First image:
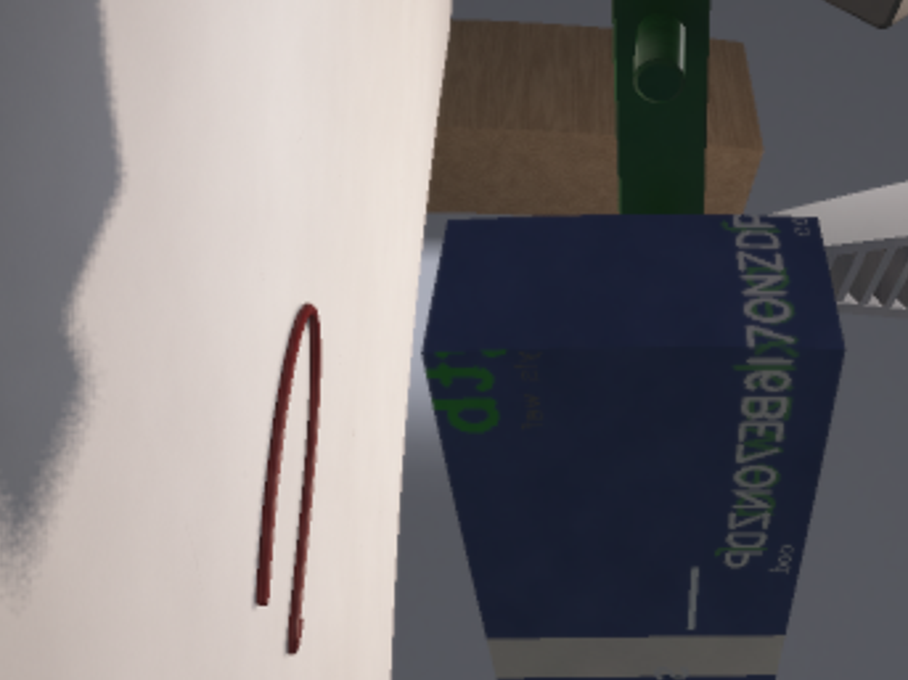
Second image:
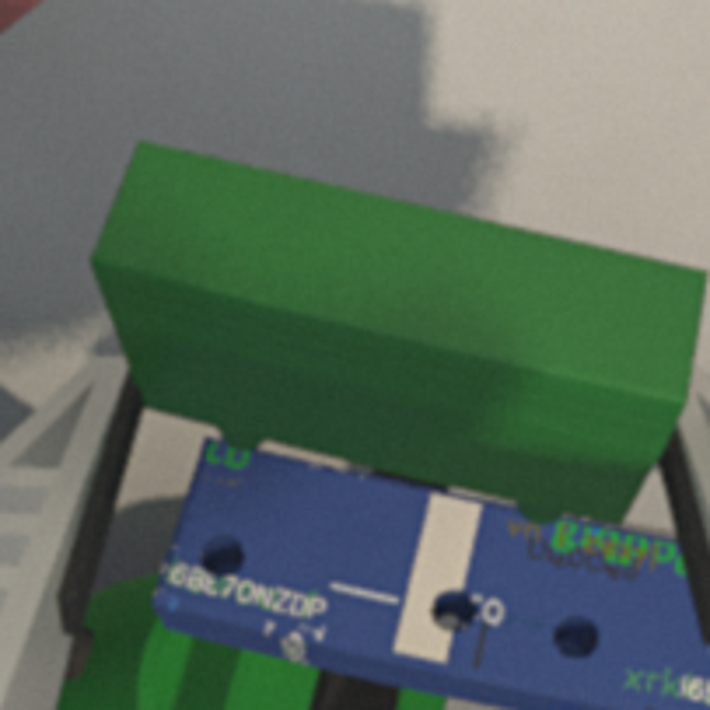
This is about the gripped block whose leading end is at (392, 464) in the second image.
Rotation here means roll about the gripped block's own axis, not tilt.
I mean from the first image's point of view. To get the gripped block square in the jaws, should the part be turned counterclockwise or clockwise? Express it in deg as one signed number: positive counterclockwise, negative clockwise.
-14
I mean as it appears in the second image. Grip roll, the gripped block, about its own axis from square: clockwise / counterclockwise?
clockwise
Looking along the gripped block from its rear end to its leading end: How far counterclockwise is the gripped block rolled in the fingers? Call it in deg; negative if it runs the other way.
-14
